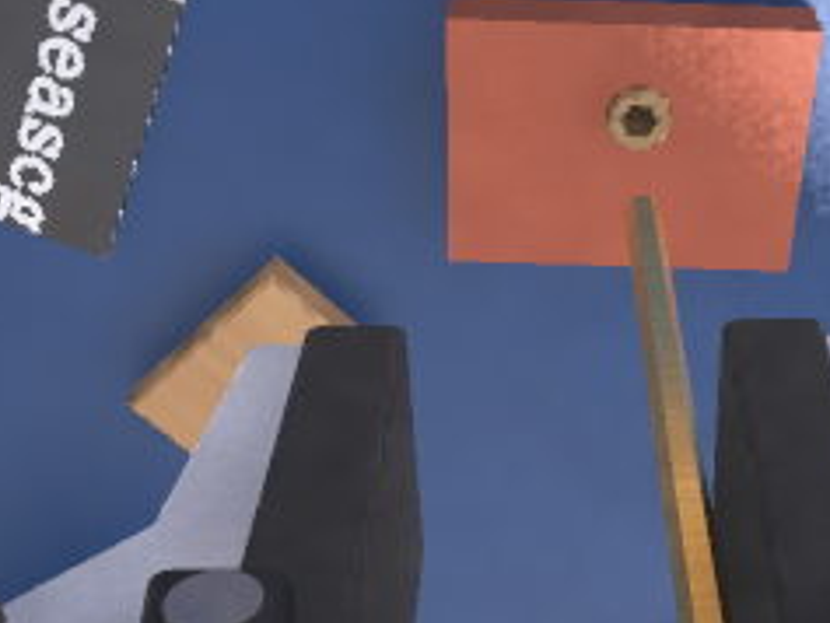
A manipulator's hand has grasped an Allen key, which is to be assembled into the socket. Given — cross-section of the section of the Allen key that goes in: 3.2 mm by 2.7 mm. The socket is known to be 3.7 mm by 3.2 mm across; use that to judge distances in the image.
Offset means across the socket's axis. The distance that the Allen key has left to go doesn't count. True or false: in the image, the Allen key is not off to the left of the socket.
False
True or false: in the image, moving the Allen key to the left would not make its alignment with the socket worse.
False
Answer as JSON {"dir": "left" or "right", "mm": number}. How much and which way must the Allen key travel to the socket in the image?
{"dir": "right", "mm": 0.6}
